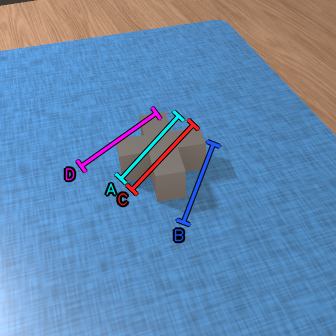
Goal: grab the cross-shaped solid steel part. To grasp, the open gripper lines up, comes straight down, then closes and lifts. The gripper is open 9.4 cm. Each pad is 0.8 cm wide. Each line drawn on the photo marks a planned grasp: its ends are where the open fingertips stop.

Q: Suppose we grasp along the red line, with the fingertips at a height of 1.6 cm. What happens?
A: It's held firmly, and lifts cleanly.
